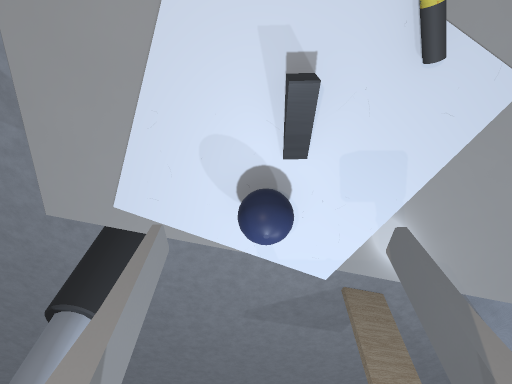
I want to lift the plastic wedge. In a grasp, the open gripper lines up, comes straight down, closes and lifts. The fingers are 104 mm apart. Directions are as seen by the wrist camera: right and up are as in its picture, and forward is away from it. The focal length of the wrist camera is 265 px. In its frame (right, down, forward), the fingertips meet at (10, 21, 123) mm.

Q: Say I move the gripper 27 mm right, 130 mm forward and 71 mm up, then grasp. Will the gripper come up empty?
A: No

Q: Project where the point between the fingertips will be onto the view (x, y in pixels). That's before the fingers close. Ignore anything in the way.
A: (295, 139)

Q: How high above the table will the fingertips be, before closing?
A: 10 mm

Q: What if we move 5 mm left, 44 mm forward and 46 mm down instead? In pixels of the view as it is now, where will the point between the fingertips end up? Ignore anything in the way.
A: (264, 298)

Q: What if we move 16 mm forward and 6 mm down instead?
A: (275, 243)
